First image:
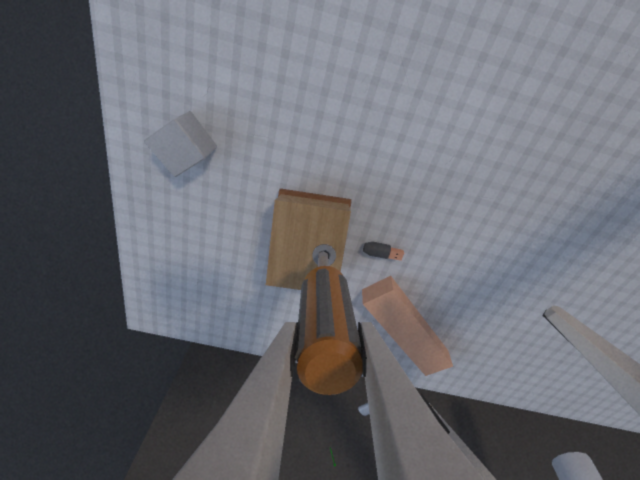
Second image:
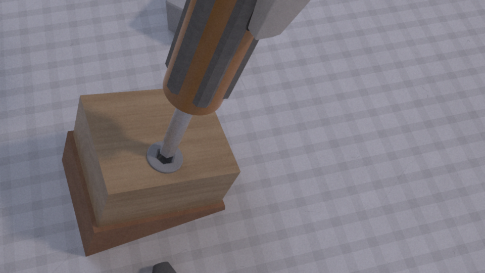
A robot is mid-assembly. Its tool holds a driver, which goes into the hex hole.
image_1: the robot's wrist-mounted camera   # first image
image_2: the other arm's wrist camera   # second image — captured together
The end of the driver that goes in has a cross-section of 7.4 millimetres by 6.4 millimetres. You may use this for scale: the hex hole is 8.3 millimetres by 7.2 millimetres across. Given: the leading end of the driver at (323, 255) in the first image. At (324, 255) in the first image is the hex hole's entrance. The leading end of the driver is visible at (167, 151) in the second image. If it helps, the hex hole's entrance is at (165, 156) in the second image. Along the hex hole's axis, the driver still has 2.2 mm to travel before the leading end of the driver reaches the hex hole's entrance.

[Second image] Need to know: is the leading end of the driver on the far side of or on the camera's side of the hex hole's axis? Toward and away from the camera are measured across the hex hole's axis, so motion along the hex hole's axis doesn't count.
Far side
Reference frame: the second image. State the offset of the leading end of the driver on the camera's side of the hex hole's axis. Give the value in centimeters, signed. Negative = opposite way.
-0.10
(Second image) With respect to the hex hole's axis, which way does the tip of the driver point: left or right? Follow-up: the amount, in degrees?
0°
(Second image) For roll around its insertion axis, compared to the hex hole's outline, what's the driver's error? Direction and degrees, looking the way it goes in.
Counterclockwise 9°
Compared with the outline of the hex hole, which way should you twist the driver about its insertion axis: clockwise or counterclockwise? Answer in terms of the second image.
Twist it clockwise.
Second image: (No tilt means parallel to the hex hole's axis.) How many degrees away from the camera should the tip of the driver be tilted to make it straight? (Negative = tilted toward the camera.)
-3°
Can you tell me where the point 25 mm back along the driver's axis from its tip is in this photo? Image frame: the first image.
(323, 269)
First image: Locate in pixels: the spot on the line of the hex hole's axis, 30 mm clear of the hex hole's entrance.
(323, 270)
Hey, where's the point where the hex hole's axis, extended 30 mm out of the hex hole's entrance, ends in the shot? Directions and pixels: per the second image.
(182, 116)
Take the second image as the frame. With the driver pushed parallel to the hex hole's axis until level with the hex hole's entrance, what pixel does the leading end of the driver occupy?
(165, 154)
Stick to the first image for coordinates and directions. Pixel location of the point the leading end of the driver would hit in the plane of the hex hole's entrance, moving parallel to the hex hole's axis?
(323, 255)
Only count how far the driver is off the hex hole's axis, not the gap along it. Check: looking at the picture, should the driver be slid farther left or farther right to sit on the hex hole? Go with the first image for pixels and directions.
Farther right
